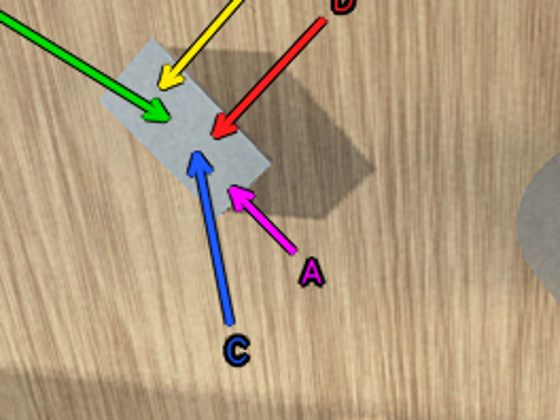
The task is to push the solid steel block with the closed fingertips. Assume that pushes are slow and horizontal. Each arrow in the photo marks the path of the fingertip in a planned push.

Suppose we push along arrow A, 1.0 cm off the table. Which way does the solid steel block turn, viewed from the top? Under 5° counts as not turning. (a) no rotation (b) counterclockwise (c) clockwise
a
